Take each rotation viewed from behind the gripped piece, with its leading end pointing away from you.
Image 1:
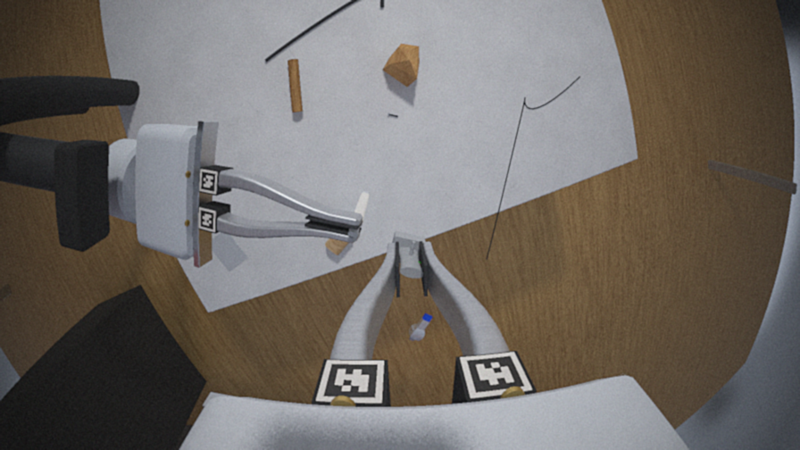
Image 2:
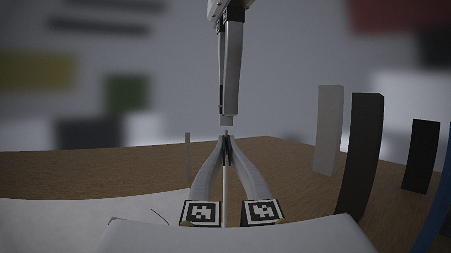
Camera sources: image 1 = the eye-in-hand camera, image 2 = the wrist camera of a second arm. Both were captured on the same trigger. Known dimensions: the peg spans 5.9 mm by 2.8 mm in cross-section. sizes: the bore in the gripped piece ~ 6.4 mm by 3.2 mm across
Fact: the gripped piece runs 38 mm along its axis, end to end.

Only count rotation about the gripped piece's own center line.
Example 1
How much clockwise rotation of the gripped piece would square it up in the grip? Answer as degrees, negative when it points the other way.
-16
